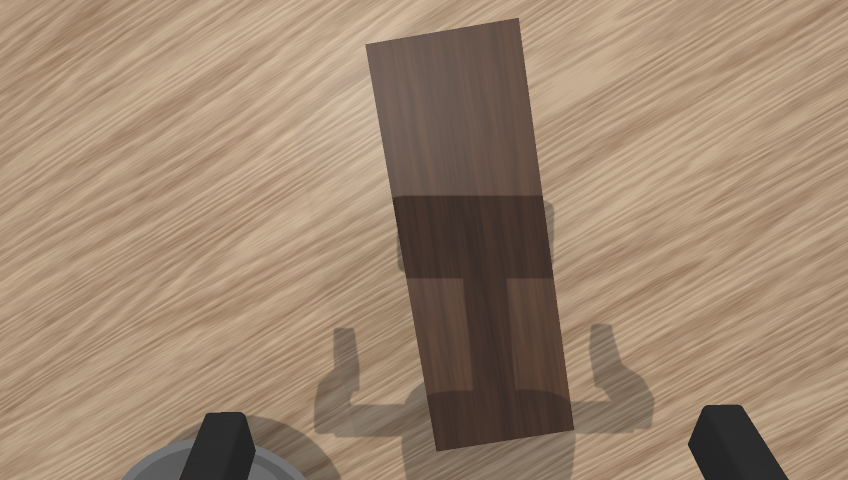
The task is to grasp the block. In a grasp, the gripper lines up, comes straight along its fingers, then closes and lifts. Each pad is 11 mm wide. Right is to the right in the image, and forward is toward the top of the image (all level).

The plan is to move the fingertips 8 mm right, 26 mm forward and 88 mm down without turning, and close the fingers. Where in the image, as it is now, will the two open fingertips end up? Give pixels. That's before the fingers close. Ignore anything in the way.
[345, 248] and [599, 244]

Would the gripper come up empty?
No

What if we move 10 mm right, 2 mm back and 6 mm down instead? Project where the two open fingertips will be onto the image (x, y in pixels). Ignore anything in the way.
[306, 425] and [726, 419]

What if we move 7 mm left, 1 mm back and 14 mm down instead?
[239, 406] and [634, 400]

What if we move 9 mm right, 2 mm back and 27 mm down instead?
[320, 385] and [676, 380]

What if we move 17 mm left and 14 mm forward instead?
[164, 368] and [615, 361]
